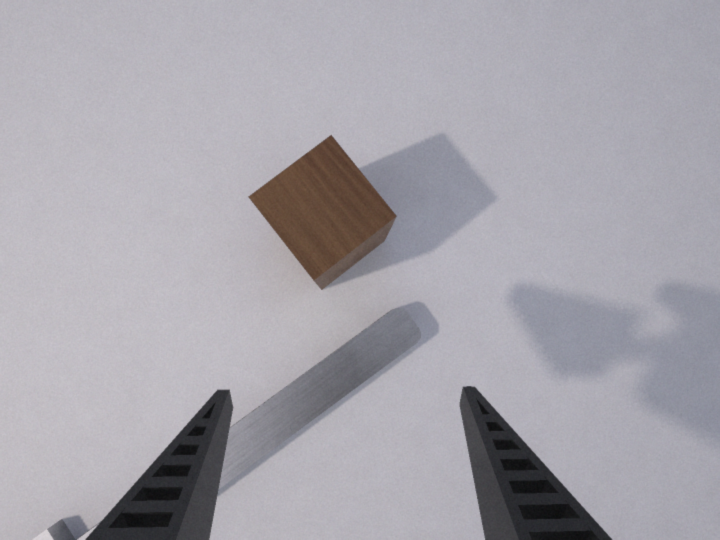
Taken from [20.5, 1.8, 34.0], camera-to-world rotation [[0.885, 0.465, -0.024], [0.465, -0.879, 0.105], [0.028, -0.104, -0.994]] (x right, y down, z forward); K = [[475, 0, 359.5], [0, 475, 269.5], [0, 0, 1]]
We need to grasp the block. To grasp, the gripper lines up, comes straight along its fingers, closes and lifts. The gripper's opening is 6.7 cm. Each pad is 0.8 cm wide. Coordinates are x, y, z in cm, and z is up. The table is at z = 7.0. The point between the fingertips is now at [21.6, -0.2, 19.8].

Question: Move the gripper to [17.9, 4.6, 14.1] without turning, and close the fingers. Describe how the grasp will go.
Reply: The fingers miss it, and close on air.

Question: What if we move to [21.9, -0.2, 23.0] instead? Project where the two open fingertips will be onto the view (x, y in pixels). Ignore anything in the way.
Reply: [209, 428] and [505, 423]

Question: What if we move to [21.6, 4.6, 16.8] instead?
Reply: [316, 265] and [498, 264]

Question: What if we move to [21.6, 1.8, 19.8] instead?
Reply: [266, 337] and [491, 335]

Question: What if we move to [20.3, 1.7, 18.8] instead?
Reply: [233, 318] and [443, 316]
